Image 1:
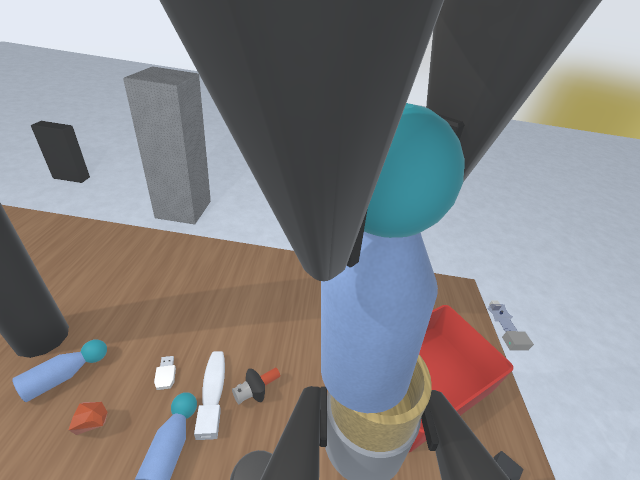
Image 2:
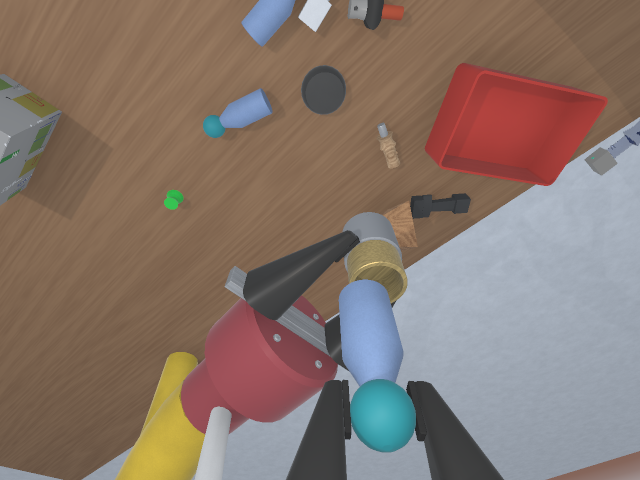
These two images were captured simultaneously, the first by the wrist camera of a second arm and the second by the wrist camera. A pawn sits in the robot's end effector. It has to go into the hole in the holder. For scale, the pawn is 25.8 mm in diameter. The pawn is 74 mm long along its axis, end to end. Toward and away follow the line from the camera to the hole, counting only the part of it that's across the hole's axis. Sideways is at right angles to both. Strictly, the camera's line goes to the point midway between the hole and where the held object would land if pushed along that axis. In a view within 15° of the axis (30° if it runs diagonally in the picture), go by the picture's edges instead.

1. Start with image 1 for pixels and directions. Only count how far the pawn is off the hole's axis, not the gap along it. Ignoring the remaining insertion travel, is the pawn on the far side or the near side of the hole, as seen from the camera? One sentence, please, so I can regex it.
It is on the near side.
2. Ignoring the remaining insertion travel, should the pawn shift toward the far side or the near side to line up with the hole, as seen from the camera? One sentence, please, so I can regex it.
It should shift toward the far side.
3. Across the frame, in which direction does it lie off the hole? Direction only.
left
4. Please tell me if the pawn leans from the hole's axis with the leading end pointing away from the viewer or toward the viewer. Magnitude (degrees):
Toward, 1°
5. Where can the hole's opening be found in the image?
(381, 372)
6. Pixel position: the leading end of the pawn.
(364, 369)
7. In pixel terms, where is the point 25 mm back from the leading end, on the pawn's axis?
(372, 312)
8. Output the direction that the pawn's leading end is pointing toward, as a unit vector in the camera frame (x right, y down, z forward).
[0.01, 0.79, 0.61]
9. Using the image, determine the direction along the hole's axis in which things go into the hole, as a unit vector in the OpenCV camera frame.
[-0.01, 0.78, 0.63]
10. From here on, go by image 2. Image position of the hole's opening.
(378, 285)
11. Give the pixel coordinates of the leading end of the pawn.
(363, 298)
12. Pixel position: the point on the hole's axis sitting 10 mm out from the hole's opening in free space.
(381, 297)
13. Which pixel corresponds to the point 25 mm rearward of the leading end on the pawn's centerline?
(369, 335)
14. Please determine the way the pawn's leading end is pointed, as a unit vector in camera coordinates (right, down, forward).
[0.03, -0.51, 0.86]
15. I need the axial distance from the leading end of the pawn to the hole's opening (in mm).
11.9 mm
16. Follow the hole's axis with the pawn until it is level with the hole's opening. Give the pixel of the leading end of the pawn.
(361, 284)
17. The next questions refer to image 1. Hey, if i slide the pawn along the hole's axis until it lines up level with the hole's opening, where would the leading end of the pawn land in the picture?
(360, 389)
